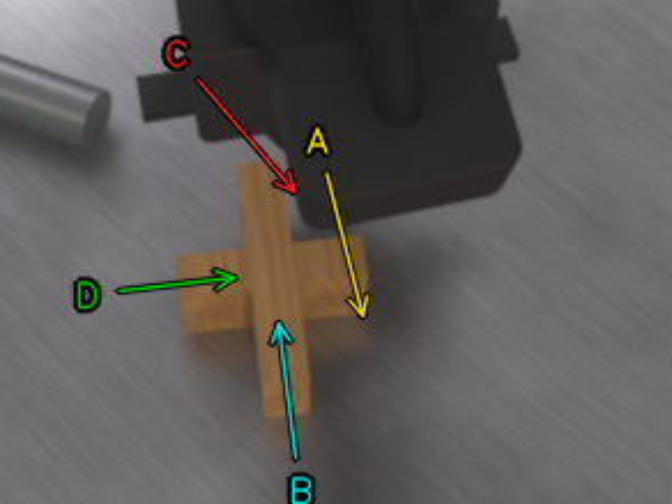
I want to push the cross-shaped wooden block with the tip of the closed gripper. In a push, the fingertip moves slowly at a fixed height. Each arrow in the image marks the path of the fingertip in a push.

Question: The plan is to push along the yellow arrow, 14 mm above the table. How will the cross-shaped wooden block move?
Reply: It slides, and turns clockwise by about 35° (seen from above).
